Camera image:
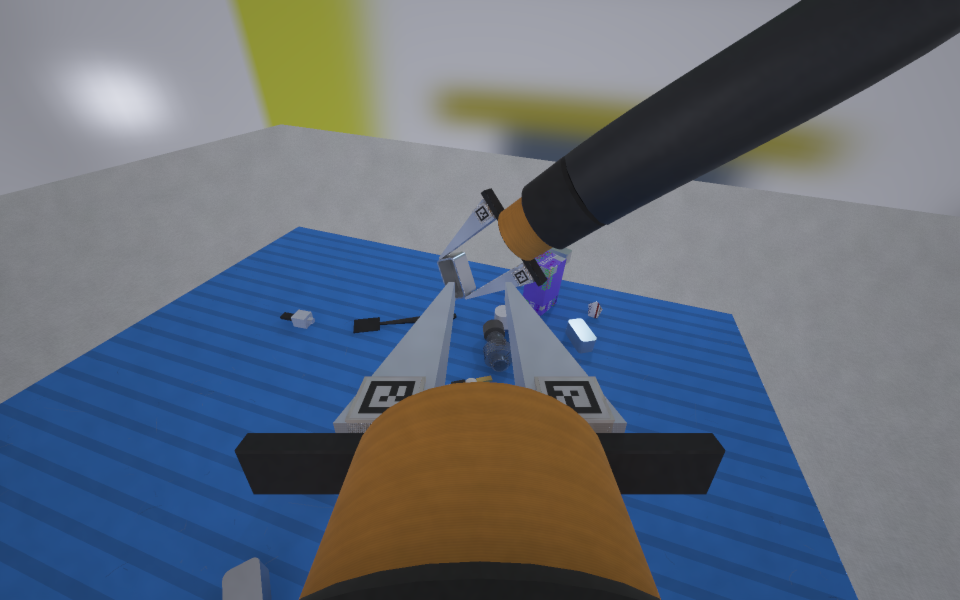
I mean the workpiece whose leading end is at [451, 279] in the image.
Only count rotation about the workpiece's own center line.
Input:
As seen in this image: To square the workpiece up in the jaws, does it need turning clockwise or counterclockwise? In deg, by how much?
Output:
19° counterclockwise

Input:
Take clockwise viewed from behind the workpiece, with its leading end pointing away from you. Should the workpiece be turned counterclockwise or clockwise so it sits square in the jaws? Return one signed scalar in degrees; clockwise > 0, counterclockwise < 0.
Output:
+19

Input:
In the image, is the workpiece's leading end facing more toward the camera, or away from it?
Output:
Toward
